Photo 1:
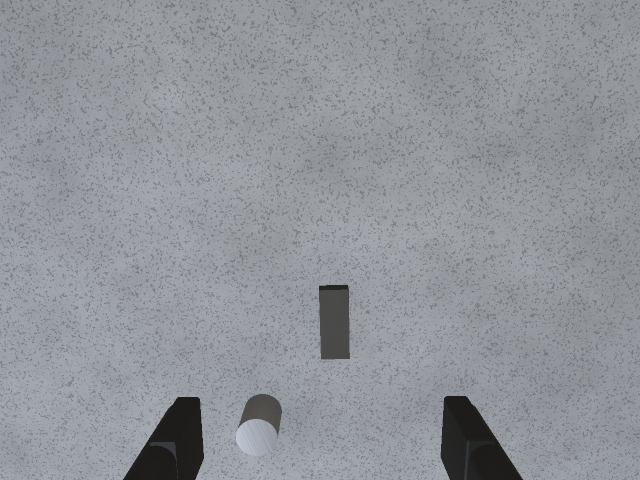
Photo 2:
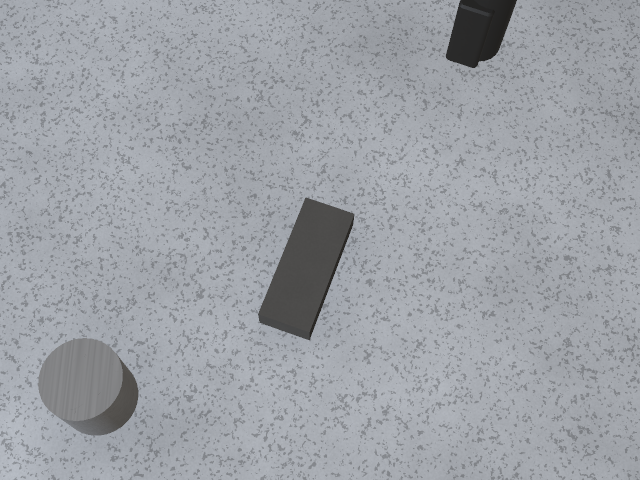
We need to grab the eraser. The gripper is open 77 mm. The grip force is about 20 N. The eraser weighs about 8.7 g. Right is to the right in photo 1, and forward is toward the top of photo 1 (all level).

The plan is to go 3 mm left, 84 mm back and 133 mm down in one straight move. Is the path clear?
No
